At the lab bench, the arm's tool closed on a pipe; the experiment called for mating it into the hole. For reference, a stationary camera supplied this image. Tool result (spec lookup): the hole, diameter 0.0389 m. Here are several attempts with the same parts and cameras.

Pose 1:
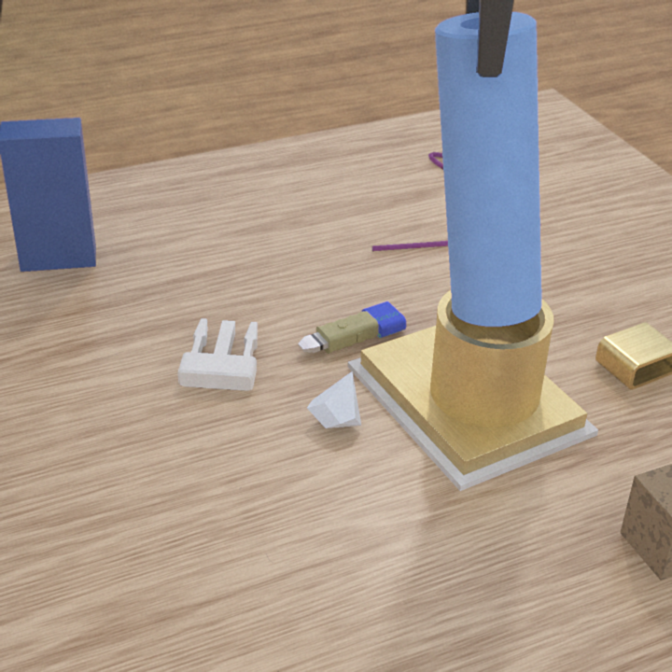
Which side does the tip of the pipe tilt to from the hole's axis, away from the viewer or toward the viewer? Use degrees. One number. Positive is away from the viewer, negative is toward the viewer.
-7.6

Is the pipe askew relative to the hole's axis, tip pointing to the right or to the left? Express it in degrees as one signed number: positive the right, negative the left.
8.7
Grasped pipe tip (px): (496, 305)
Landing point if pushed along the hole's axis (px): (495, 313)
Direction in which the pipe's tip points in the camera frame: [0.10, 0.88, 0.47]

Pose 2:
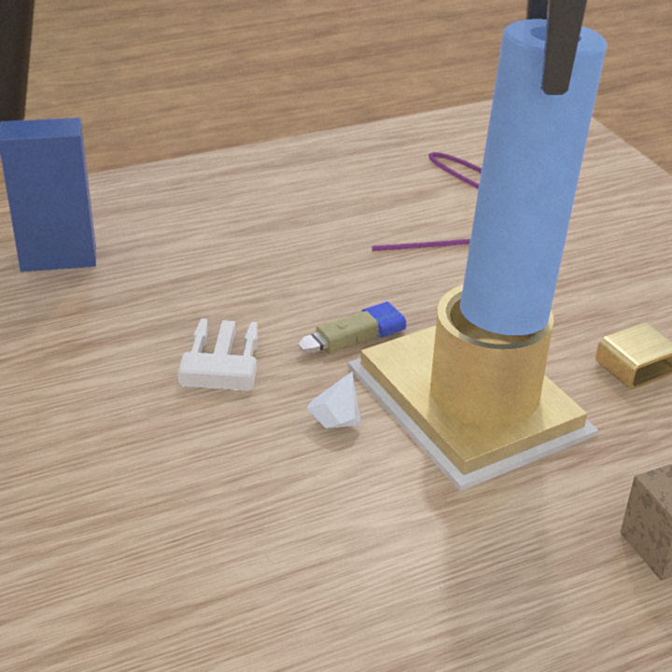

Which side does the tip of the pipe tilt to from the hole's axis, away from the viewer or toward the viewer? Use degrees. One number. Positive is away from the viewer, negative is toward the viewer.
-4.5

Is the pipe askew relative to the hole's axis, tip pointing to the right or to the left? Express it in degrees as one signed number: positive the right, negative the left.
-2.2
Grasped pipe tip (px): (504, 310)
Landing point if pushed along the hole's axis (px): (503, 317)
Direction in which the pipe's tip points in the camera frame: [-0.08, 0.84, 0.54]

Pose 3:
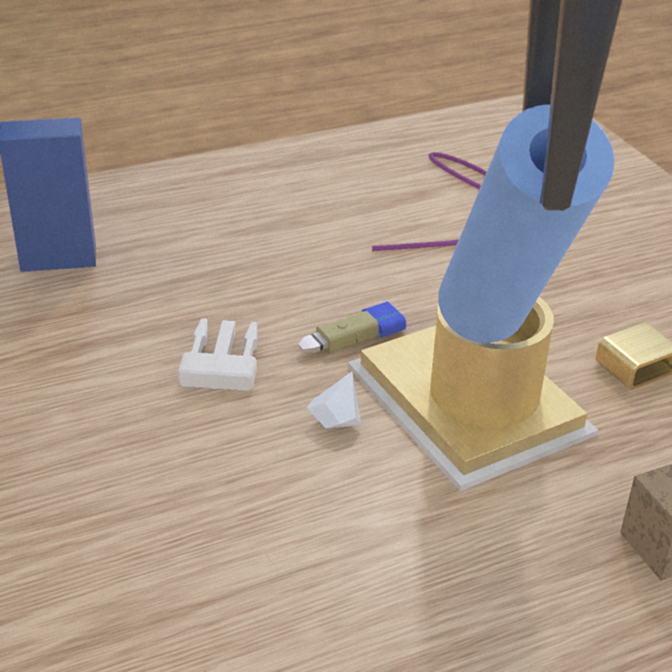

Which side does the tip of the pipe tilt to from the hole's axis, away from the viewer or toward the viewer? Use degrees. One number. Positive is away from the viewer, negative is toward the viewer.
30.0

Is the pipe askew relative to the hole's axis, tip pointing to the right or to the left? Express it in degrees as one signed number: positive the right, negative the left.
-9.0
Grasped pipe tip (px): (482, 300)
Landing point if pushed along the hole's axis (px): (480, 320)
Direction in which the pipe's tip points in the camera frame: [-0.09, 0.37, 0.92]

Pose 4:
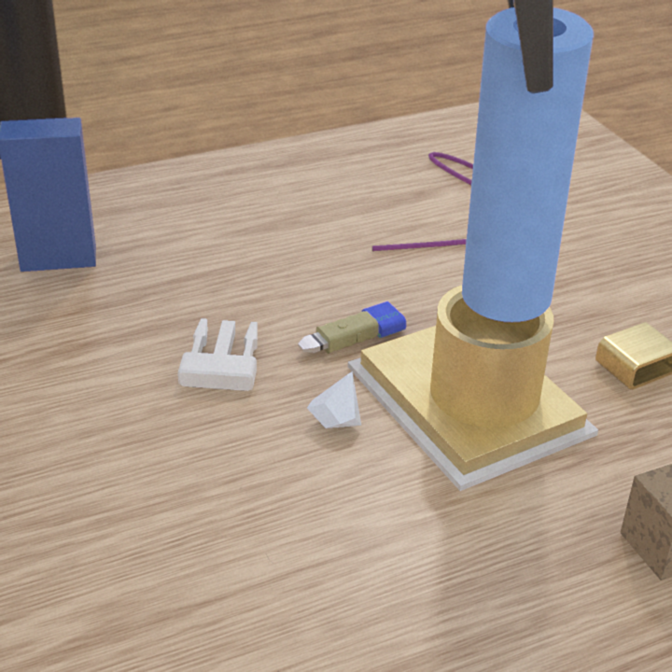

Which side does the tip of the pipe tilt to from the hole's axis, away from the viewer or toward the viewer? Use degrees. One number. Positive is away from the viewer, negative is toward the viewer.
2.5

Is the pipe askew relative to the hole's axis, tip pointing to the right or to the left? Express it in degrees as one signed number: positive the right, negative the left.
0.7
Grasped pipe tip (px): (506, 293)
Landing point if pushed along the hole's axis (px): (503, 314)
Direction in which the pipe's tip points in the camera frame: [0.00, 0.77, 0.64]

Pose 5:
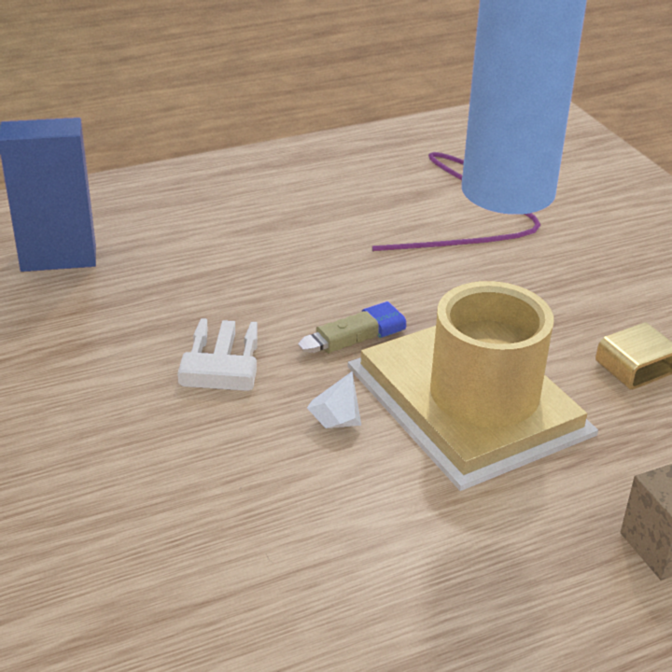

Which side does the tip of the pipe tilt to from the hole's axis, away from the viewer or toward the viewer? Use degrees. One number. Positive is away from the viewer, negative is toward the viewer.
0.9

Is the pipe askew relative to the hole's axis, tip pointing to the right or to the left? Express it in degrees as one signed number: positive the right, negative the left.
0.1
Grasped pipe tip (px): (508, 189)
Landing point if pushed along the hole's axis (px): (493, 303)
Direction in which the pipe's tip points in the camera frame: [-0.02, 0.79, 0.61]

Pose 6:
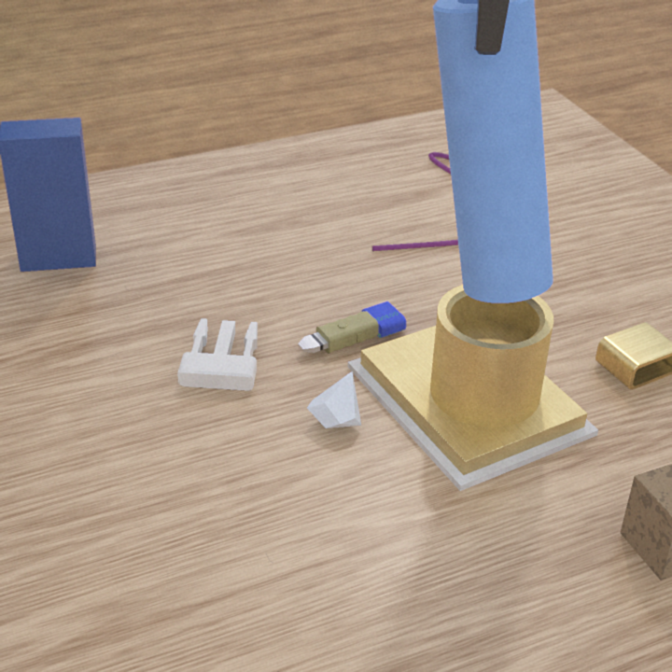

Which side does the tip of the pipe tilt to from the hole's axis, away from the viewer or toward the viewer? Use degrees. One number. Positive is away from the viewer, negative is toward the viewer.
-8.0

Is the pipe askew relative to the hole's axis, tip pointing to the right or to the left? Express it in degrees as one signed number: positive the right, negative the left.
11.5
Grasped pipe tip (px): (507, 282)
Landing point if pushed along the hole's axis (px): (504, 307)
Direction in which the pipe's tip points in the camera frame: [0.15, 0.88, 0.45]

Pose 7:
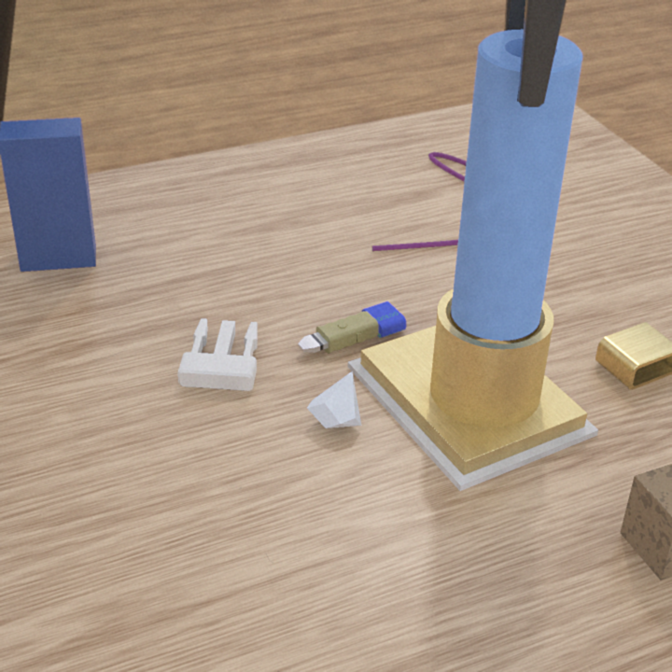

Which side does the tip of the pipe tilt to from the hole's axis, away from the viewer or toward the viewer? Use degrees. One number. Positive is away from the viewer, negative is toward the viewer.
0.0

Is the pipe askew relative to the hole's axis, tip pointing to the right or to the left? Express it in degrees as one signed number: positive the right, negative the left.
0.0
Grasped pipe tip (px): (495, 313)
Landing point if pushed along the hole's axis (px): (495, 313)
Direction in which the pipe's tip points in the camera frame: [-0.02, 0.80, 0.60]

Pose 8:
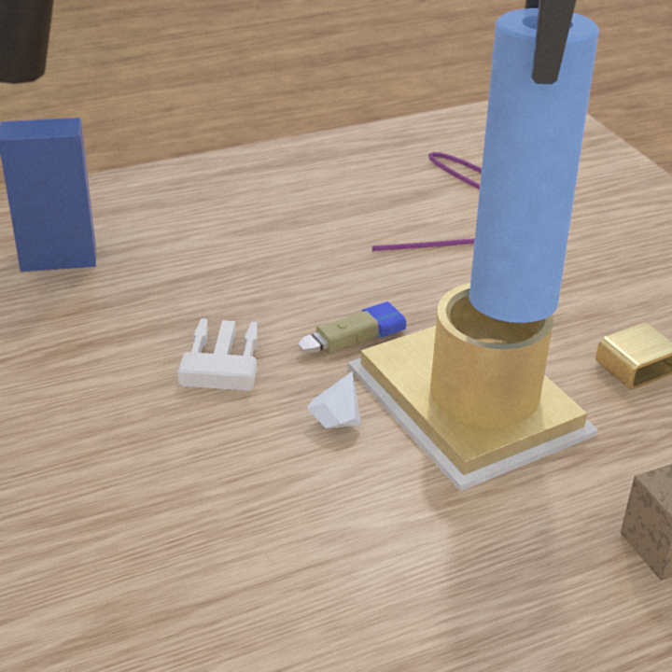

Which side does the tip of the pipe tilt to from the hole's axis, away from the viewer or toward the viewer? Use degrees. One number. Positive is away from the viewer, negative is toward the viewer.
-4.0

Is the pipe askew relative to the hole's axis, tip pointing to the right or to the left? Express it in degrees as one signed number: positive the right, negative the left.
0.9
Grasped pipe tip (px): (513, 298)
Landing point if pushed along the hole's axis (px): (512, 309)
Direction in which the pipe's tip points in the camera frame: [-0.02, 0.84, 0.54]
